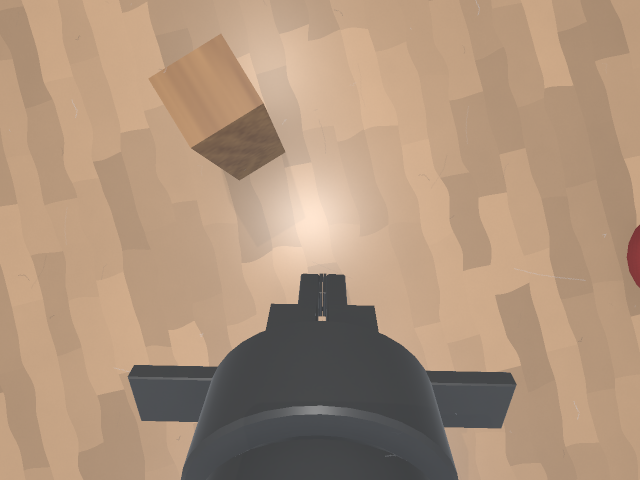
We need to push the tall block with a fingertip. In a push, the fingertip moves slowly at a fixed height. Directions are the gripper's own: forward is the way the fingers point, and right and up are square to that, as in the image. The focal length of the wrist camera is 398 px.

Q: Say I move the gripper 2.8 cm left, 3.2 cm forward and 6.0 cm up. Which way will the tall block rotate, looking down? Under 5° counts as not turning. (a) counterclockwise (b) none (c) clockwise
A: a
